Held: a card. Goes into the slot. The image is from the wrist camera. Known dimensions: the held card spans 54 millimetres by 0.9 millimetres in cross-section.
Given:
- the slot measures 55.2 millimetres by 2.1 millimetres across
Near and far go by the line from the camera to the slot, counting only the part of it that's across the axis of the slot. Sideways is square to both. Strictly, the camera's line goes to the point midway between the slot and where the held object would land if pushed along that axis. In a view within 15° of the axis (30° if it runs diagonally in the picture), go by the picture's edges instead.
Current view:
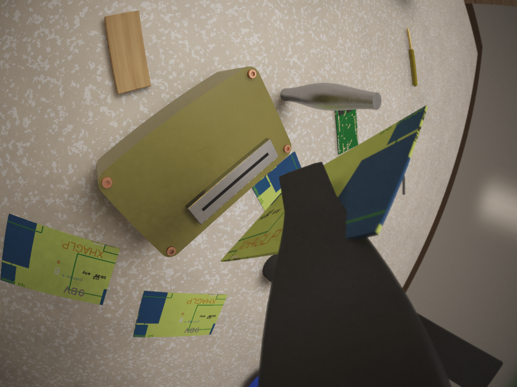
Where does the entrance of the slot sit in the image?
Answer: (236, 180)
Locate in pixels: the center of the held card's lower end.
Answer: (257, 220)
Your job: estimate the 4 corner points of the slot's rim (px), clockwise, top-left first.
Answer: (201, 208), (267, 152), (268, 155), (203, 211)
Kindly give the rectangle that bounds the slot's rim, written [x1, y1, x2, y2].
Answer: [201, 152, 268, 211]
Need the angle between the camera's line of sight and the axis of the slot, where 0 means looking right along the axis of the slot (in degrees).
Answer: 35
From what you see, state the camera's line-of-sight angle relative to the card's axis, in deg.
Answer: 28
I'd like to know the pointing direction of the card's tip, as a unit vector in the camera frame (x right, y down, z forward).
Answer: [-0.43, 0.27, 0.86]
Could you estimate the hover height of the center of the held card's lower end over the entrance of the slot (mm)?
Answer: 40
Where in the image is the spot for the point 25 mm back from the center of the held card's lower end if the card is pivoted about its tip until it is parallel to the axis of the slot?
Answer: (291, 243)
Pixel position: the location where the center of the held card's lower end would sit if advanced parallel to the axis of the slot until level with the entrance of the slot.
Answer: (219, 195)
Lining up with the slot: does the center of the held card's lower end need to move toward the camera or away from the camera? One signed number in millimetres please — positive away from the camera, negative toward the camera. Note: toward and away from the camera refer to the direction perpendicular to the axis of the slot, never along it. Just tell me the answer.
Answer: 5
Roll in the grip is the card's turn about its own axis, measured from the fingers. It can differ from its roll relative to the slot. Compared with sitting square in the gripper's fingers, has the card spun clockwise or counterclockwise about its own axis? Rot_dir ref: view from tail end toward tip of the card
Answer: Clockwise
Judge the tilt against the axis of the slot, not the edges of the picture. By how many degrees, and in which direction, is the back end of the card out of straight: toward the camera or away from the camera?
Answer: 25°, toward the camera
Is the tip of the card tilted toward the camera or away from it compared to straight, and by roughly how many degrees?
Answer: Away from the camera, 25°
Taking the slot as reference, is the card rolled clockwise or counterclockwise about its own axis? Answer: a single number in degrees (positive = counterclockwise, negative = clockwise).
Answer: -2
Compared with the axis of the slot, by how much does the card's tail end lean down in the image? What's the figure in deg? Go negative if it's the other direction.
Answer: -25
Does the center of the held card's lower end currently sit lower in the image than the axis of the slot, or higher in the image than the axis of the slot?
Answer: Lower
